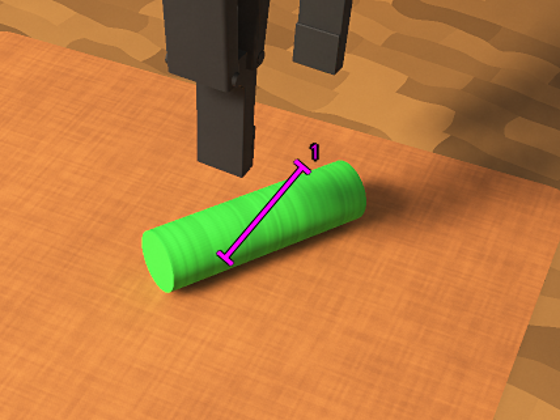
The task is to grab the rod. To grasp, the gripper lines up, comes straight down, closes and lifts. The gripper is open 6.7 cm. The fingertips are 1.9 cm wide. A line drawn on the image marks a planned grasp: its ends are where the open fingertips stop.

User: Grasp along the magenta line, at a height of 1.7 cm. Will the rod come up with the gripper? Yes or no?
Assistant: No
